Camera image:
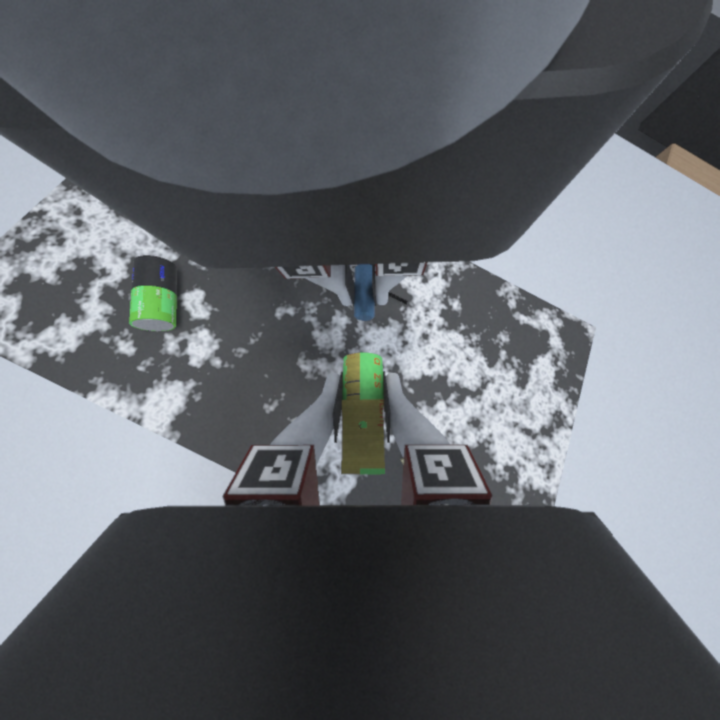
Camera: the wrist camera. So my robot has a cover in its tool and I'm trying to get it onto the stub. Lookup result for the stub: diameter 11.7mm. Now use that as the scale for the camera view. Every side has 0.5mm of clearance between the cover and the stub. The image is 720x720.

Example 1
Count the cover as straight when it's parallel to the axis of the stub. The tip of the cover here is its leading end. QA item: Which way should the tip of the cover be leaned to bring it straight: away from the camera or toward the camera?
The tip should be leaned 7° toward the camera.
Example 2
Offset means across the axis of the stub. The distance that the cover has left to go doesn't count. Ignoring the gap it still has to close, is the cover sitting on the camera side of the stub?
Yes
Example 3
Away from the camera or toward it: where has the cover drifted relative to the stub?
Toward it
